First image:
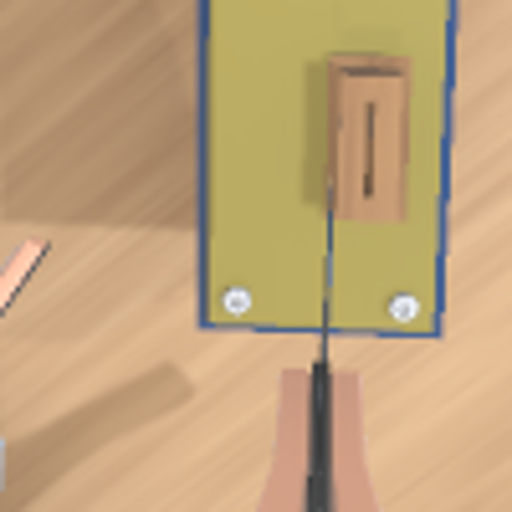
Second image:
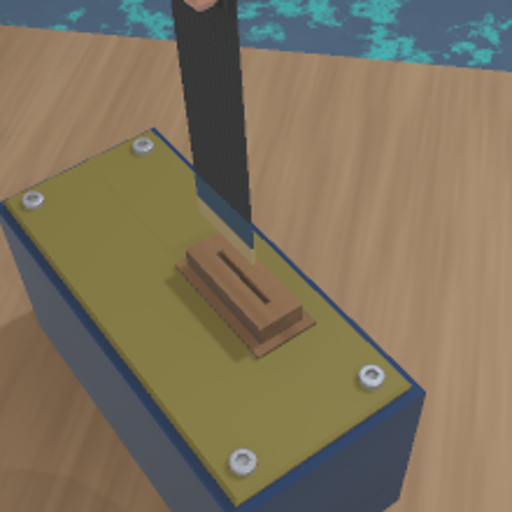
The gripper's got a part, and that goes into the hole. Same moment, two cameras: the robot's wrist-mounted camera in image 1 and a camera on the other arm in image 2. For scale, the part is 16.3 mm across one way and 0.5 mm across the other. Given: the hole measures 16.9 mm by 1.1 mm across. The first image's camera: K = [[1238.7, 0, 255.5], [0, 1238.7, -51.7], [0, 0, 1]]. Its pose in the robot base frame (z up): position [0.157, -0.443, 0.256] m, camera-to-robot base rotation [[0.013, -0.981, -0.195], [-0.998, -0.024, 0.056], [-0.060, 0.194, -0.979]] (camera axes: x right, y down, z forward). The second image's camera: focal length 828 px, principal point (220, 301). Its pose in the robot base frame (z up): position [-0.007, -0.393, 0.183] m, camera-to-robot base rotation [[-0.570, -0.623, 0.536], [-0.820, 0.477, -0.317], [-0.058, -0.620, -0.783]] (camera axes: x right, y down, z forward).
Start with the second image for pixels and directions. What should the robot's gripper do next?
Shift the part 2.4 mm right and 7.8 mm farther from the camera. Then slide it straight in.
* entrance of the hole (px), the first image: (368, 149)
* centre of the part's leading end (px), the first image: (331, 226)
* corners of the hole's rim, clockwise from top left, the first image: (367, 102), (373, 102), (370, 196), (364, 196)
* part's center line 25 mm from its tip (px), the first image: (327, 303)
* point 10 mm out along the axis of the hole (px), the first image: (370, 171)
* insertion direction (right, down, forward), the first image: [0.06, -0.19, 0.98]
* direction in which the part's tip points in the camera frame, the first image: [0.08, -0.19, 0.98]
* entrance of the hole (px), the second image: (242, 276)
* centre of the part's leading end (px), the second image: (226, 236)
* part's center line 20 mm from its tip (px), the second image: (217, 151)
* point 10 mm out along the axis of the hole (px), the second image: (240, 242)
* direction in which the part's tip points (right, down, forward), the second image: [0.08, 0.61, 0.79]
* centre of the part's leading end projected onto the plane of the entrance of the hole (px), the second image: (231, 307)
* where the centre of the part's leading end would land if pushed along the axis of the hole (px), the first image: (331, 177)
